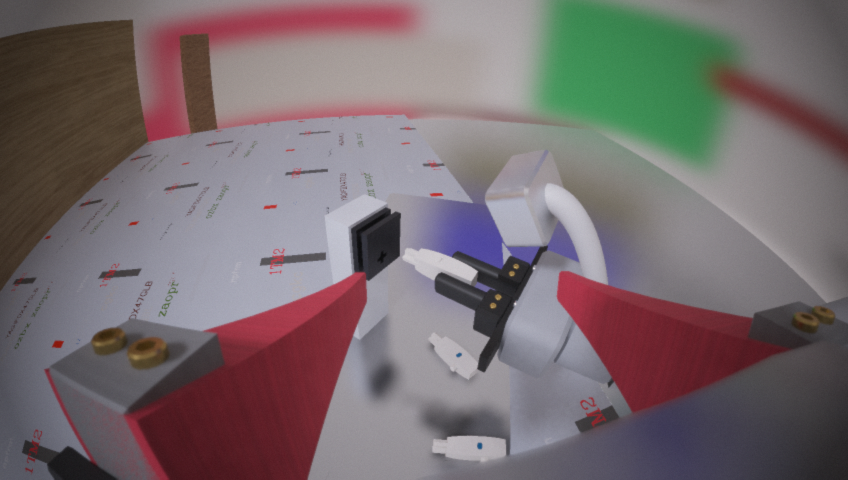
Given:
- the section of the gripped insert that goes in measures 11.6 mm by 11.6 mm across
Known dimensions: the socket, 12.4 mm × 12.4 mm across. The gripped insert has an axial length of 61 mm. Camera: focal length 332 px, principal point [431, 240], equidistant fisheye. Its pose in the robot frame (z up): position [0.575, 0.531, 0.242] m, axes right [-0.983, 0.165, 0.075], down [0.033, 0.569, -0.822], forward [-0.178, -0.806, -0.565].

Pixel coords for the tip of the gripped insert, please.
[406, 254]
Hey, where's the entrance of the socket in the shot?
[381, 257]
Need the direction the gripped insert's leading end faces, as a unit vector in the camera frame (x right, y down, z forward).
[-0.85, -0.33, 0.40]
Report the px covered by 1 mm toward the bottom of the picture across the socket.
1.2
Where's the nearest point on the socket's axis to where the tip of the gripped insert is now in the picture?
[404, 268]
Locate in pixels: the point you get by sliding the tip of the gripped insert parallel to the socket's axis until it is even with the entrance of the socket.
[383, 243]
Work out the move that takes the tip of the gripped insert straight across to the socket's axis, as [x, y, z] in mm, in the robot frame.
[1.6, 1.8, -13.3]
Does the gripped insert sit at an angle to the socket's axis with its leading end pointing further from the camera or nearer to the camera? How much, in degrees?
0.0 deg
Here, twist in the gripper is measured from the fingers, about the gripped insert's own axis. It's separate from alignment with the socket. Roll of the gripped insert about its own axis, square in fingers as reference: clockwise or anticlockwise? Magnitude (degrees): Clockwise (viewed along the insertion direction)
Hard to tell from this view: somewhere between 11.0 deg clockwise and 22.0 deg anticlockwise. I'd look again from closer, or from another side.
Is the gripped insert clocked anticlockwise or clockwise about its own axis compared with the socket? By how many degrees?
Can't tell exactly from this view: probably between 10.0 deg clockwise and 23.0 deg anticlockwise. A closer look or another angle would help.
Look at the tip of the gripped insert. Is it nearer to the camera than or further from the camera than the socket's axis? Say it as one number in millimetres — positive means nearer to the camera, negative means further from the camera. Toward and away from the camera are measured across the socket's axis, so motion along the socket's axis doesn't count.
7.4
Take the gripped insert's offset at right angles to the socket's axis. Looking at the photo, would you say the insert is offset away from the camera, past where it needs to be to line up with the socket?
No
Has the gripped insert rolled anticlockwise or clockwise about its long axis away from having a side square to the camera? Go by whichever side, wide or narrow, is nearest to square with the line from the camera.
Clockwise
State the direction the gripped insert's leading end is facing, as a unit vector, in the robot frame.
[0.76, -0.65, -0.02]
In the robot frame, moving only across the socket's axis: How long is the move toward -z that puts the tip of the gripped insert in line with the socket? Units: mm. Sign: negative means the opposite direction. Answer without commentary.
13.3
